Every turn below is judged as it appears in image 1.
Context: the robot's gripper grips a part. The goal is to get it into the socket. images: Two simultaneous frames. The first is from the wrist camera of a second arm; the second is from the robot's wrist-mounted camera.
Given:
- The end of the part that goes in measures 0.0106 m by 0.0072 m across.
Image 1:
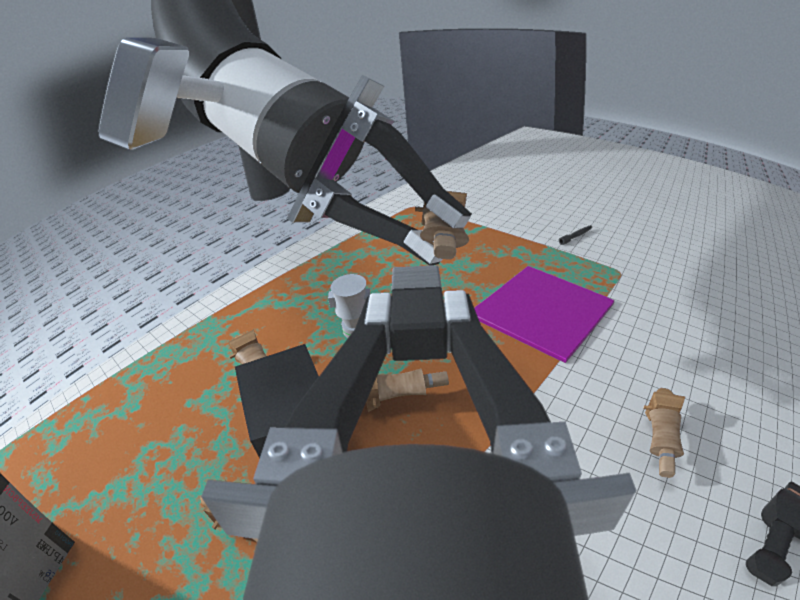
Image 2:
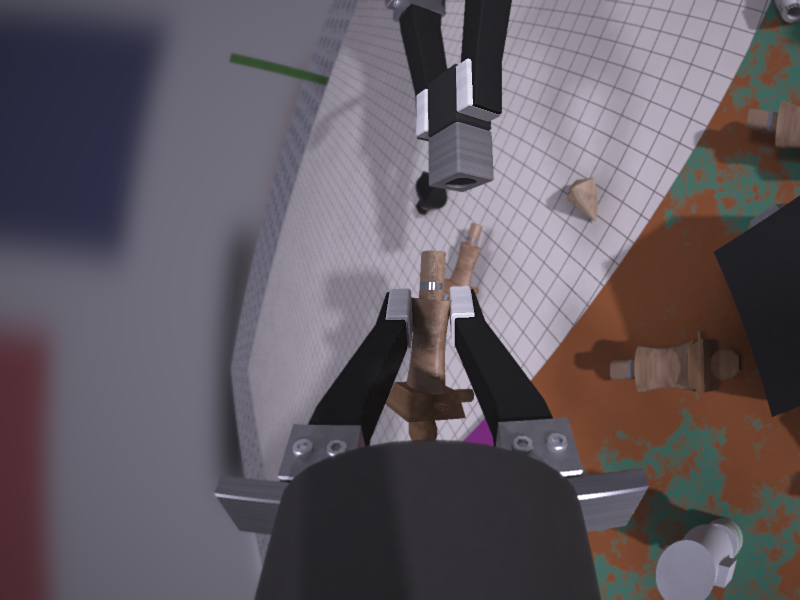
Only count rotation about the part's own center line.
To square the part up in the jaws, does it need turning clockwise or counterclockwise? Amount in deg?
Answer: clockwise, 26 degrees
